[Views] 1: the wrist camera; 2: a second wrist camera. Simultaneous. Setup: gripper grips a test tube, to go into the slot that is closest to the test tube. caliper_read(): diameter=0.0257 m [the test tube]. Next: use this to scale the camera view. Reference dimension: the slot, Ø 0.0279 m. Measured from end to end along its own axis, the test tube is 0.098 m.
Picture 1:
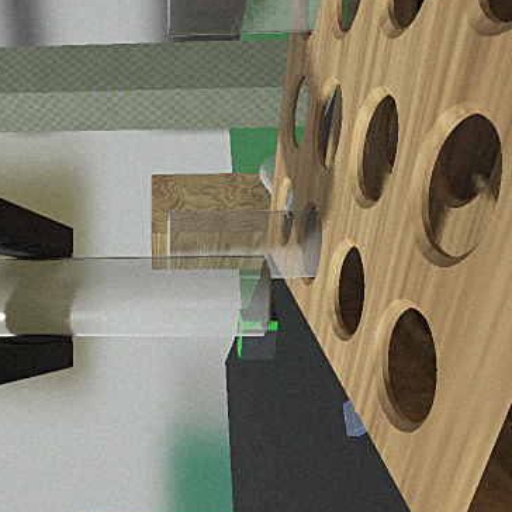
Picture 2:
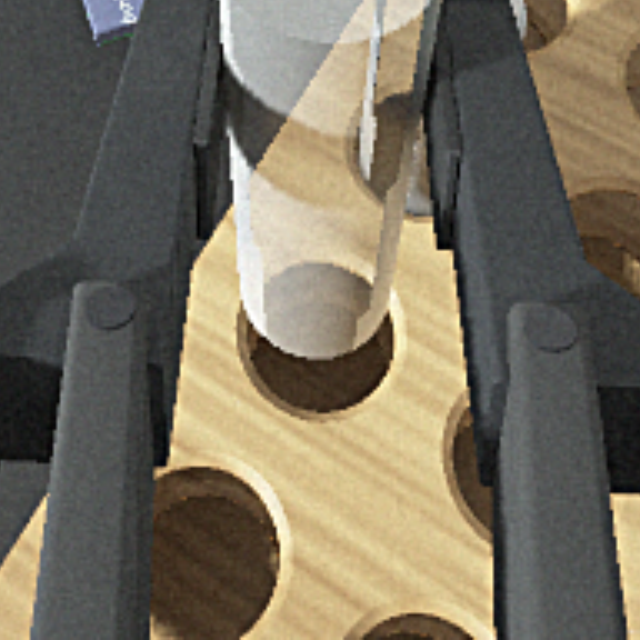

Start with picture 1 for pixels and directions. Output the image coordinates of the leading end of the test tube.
(265, 295)

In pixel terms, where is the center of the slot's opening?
(344, 290)

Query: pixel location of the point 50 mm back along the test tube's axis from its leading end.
(108, 296)

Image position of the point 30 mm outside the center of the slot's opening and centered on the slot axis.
(247, 290)

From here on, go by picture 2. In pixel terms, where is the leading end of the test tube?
(315, 283)

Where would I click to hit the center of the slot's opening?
(321, 330)

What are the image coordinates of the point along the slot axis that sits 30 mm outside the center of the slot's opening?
(325, 273)

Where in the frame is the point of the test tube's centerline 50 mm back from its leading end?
(321, 146)

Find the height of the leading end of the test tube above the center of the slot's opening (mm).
24 mm

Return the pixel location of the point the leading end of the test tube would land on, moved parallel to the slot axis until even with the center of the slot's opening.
(312, 329)

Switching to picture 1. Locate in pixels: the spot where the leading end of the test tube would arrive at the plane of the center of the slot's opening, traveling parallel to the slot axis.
(343, 295)

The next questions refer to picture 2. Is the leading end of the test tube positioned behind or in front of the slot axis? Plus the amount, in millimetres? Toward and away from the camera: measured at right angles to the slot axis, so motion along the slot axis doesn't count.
0 mm

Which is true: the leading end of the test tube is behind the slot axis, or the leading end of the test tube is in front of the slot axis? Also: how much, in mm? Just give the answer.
0 mm

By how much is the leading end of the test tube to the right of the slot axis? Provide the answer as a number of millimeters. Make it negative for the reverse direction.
-2

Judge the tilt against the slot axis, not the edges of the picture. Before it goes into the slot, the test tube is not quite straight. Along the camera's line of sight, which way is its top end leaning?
Away from the camera
